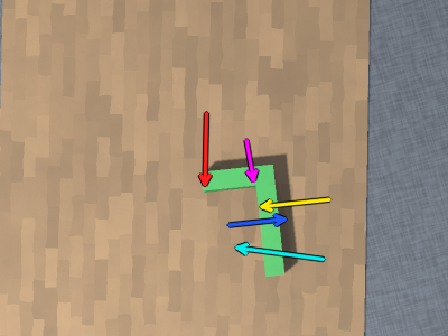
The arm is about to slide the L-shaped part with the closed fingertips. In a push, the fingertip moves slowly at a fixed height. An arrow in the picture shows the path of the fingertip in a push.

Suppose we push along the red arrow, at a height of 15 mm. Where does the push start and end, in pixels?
From (206, 113) to (205, 184)

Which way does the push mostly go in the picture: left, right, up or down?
down

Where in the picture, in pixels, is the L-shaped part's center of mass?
(256, 207)

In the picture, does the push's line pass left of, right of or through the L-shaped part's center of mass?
Left of it

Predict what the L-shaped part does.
It slides, and turns counterclockwise by about 15° (seen from above).
